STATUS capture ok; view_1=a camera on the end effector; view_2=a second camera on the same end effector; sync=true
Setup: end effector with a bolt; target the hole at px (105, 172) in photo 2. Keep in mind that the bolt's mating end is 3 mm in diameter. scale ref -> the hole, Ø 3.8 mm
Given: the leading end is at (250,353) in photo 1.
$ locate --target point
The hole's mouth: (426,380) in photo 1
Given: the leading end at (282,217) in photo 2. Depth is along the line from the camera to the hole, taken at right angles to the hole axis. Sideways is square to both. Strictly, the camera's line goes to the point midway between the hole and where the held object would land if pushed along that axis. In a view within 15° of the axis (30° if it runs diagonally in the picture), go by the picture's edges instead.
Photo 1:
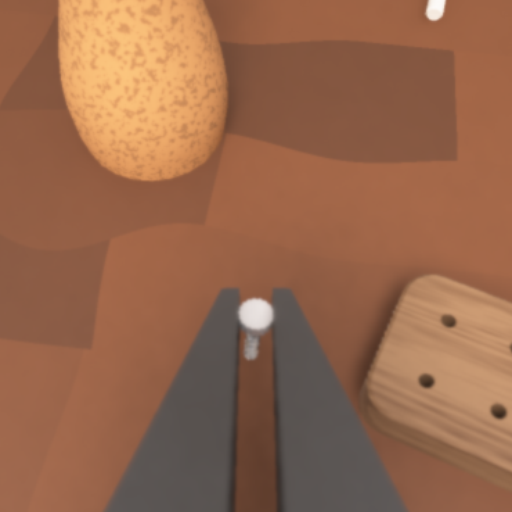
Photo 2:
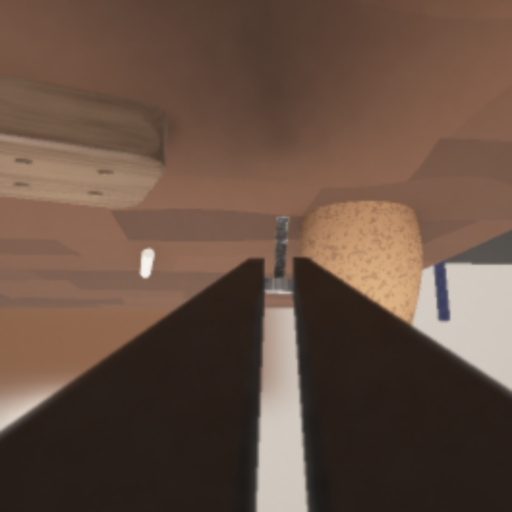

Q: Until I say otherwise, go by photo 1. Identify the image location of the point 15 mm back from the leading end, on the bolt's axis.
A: (255,321)

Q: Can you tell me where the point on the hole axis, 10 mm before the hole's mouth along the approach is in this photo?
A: (437,365)

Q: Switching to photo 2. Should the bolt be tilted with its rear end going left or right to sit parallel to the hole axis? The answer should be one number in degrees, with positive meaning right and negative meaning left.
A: 3

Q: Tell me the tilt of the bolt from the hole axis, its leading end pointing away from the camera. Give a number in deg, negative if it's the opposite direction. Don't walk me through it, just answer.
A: -4

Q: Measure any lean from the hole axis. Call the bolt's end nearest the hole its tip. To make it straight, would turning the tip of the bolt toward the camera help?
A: No

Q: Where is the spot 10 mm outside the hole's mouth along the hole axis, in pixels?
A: (102,212)

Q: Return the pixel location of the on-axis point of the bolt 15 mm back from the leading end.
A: (279,278)

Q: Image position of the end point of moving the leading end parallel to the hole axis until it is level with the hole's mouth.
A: (281,174)

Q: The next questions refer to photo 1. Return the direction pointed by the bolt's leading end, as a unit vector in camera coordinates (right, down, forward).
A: [-0.07, 0.49, 0.87]

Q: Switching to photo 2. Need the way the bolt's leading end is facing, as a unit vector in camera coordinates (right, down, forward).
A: [0.05, -0.98, 0.19]

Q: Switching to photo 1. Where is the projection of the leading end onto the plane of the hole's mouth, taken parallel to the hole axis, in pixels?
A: (251,371)

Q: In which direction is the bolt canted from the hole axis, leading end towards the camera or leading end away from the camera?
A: Towards

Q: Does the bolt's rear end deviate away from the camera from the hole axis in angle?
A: Yes
